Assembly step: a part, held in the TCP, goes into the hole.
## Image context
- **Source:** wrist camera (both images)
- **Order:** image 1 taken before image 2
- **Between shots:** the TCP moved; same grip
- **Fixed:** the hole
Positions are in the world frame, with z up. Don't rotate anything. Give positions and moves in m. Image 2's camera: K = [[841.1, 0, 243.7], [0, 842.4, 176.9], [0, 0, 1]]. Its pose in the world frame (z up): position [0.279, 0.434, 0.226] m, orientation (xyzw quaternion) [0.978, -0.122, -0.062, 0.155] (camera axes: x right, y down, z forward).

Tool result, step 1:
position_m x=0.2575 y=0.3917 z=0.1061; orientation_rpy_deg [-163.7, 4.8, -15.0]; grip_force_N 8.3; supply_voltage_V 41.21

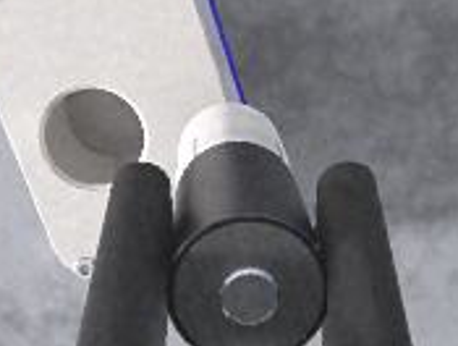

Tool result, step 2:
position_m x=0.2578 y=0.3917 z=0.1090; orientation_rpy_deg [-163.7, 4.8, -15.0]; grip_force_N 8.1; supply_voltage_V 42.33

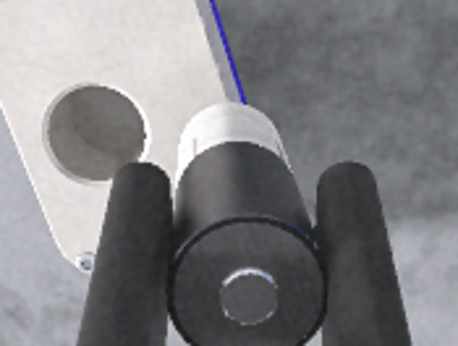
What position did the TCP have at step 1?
x=0.2575 y=0.3917 z=0.1061

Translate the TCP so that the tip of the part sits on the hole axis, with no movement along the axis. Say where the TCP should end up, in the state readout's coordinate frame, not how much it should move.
x=0.2299 y=0.4002 z=0.1114

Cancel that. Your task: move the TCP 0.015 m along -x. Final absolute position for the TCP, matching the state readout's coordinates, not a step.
x=0.2428 y=0.3917 z=0.1090
